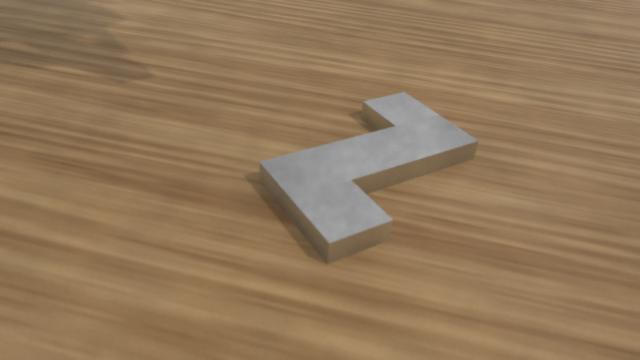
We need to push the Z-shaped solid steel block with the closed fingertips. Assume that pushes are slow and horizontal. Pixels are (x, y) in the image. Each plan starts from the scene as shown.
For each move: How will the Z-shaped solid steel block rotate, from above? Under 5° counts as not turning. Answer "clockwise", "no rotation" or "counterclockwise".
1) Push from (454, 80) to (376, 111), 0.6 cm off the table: counterclockwise
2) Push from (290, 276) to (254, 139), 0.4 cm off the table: clockwise
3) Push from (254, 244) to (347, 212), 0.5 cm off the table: counterclockwise
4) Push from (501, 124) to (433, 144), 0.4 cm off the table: no rotation
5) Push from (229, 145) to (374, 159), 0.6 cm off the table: counterclockwise
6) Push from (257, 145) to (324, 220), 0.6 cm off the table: counterclockwise
